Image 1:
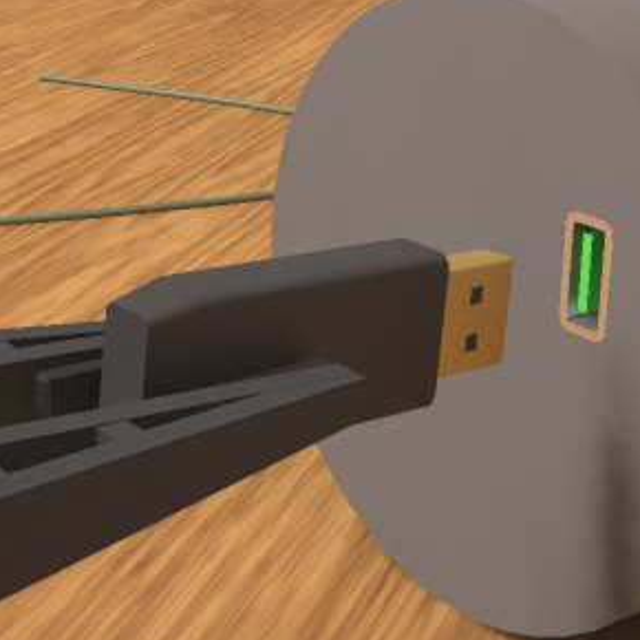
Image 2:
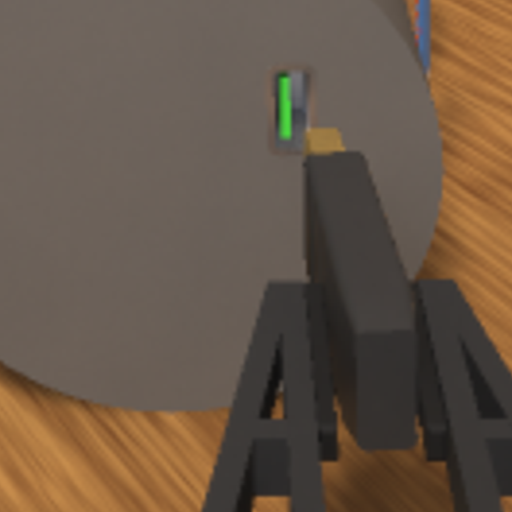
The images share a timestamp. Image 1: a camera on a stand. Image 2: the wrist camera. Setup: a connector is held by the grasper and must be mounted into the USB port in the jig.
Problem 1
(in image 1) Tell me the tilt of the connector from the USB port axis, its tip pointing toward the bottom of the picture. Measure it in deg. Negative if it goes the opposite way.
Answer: 2
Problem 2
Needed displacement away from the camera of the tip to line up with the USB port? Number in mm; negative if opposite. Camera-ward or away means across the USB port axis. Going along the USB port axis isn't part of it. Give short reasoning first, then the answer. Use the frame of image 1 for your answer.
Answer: Image 1: tip at (494, 305), USB port at (585, 276)
Image 2: tip at (321, 168), USB port at (291, 110)
Let g be the gap along the axis, d the offset away from image 1's camera, and s the offset downward in image 1
s ≈ 0.7 mm
In image 1 it looks 10.4 mm out along the axis: 0.71 g + 0.7 d = 10.4
In image 2 it looks 3.3 mm across the axis (right is positive): -0.92 d + 0.38 s = 3.3
Solving: g = 17.9 mm, d = -3.3 mm
Final answer: 3.3
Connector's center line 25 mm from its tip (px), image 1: (327, 339)
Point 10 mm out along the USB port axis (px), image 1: (524, 291)
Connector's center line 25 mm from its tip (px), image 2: (349, 263)
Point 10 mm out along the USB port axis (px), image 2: (295, 144)
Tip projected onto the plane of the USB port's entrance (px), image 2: (314, 105)
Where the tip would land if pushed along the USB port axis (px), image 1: (607, 277)
